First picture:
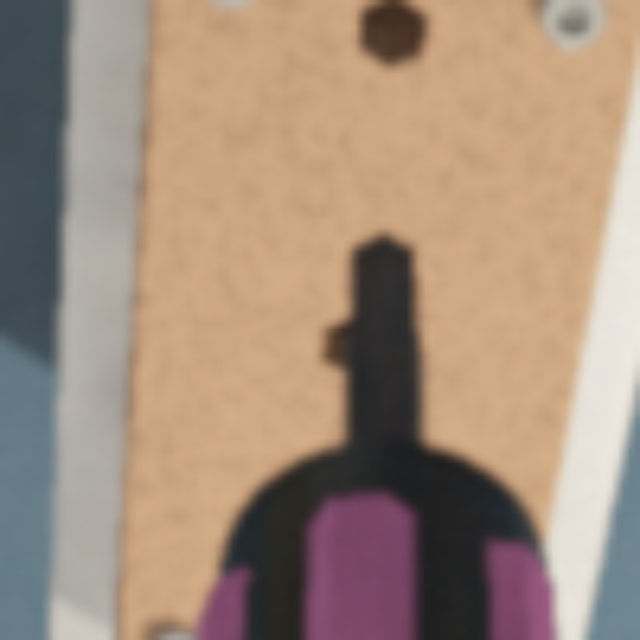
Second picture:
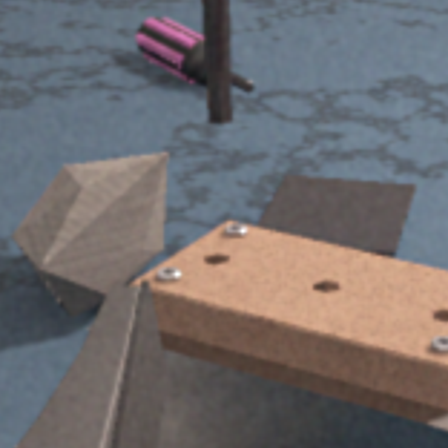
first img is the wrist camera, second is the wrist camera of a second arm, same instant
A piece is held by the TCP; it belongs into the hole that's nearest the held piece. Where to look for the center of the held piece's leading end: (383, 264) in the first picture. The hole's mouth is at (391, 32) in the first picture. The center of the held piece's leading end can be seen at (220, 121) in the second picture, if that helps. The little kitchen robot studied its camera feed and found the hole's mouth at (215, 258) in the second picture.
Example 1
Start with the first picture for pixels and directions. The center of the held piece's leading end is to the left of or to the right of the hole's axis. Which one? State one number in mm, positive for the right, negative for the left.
-1
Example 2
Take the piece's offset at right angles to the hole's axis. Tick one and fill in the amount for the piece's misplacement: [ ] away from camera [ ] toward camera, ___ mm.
Away from camera, 2 mm
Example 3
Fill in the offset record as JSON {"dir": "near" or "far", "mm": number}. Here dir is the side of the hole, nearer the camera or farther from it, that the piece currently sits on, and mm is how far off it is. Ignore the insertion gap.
{"dir": "far", "mm": 2}
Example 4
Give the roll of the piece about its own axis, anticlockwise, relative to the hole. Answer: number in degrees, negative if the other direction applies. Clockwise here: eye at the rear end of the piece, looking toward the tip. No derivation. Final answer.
7
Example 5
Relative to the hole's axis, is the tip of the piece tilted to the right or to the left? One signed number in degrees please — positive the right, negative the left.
0
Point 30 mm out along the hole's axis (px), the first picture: (393, 240)
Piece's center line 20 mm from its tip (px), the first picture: (383, 432)
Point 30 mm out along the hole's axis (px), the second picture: (209, 111)
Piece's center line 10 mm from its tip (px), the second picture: (218, 67)
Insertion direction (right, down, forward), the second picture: [-0.03, 0.88, 0.48]
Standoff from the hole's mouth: 29 mm
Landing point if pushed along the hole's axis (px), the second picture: (224, 262)
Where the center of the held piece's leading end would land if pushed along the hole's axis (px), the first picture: (382, 64)
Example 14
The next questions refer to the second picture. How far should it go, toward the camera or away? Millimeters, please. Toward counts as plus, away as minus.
-2 mm
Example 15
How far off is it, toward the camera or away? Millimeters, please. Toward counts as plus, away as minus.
+2 mm
